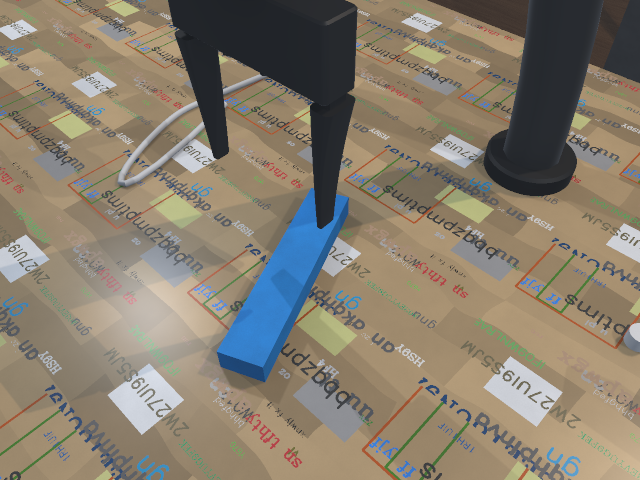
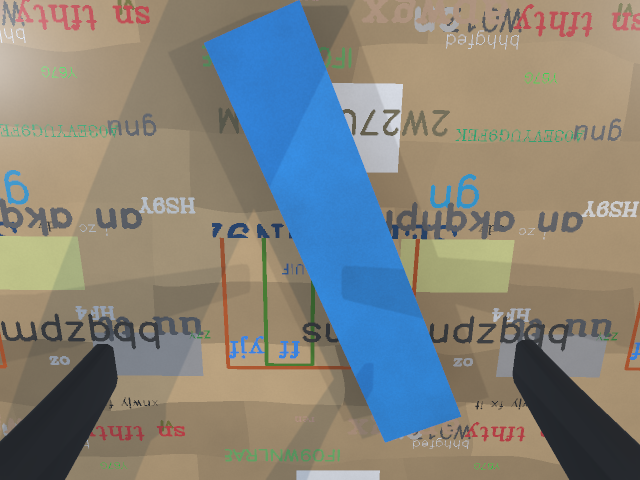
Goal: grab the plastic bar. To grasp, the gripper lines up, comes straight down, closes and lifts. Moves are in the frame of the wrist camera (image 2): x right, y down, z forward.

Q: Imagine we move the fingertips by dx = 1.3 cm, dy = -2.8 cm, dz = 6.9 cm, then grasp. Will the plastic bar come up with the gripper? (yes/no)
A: no

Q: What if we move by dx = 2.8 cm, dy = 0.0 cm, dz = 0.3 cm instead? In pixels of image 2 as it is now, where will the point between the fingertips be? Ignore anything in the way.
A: (417, 359)
